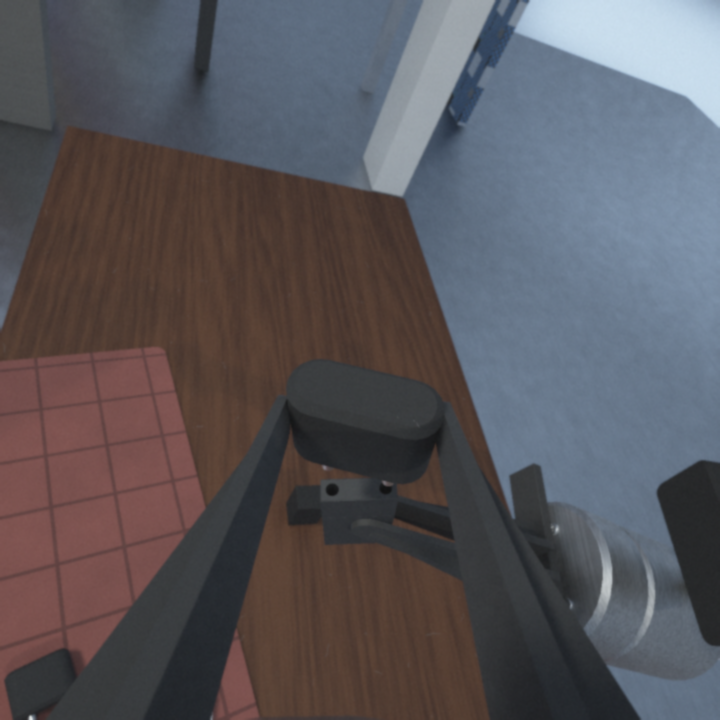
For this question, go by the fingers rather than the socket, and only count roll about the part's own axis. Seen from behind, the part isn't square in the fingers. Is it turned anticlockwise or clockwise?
clockwise

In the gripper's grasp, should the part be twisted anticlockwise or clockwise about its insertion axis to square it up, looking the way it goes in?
Anticlockwise

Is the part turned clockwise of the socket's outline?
Yes.

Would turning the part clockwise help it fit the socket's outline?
No.

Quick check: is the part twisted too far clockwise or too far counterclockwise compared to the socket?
clockwise

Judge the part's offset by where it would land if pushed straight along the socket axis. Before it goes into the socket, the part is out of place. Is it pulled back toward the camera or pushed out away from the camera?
Pulled back

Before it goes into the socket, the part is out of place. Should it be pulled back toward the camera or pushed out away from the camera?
Pushed out

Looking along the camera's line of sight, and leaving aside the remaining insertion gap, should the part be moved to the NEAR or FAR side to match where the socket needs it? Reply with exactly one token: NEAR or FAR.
FAR
